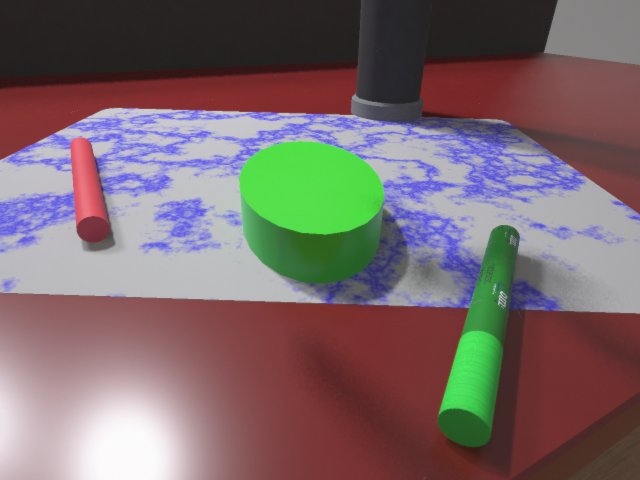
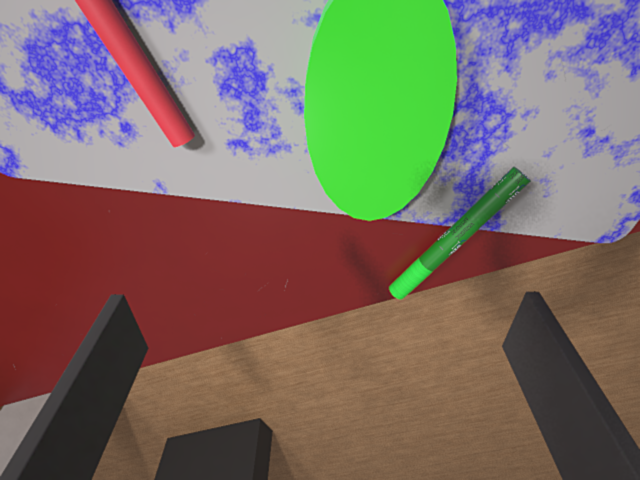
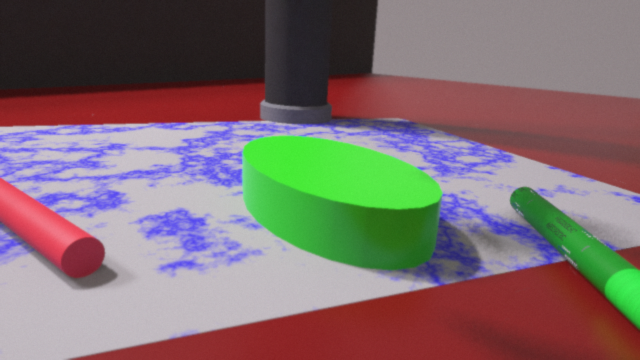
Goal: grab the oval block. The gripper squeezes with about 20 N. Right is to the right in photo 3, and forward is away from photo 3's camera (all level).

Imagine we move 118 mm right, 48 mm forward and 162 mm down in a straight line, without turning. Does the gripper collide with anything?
Yes.
